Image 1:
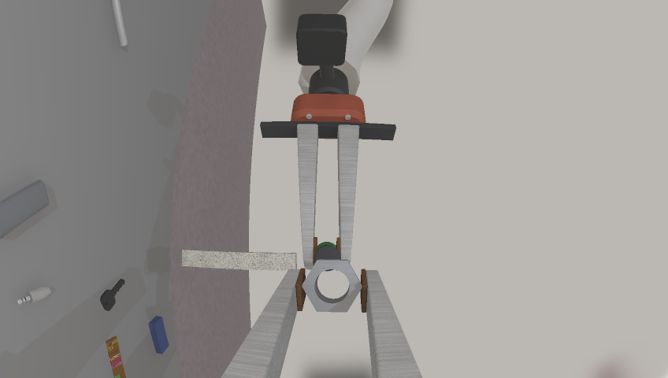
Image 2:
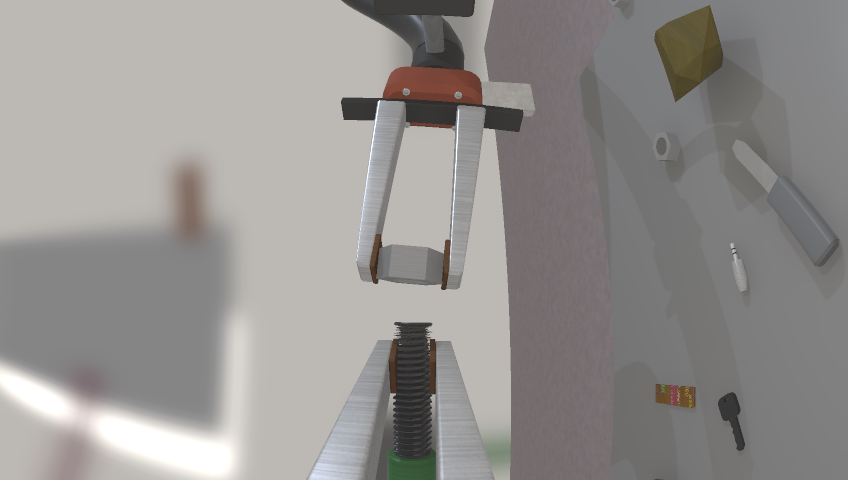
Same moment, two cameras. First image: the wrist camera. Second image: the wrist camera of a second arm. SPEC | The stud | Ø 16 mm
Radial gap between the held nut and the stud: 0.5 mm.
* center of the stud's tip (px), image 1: (327,258)
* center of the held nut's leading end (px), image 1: (333,283)
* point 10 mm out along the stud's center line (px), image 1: (328,259)
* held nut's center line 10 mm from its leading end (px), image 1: (332,285)
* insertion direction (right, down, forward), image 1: [-0.04, 0.16, 0.99]
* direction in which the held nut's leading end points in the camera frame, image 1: [0.04, 0.18, 0.98]
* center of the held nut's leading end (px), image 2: (408,281)
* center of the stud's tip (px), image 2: (413,322)
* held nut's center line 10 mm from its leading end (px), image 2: (410,259)
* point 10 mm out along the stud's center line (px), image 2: (413,297)
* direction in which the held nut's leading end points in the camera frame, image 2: [-0.09, 0.98, -0.18]
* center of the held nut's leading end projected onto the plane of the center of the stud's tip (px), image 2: (408,322)
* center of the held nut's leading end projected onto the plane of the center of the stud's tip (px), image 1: (332,279)

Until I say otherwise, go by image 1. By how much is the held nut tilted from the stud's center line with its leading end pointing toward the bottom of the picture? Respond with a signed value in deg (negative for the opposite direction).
1

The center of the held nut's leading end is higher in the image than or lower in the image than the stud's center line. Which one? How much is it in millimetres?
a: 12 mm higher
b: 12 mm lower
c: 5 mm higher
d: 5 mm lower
b

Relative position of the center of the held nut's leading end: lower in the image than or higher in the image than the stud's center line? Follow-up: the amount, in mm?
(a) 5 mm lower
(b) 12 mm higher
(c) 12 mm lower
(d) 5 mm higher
c

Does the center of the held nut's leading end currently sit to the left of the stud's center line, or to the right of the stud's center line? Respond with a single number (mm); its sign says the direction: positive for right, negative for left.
3

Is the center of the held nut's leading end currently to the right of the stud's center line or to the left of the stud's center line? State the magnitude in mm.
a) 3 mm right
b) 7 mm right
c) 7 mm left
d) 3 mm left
a
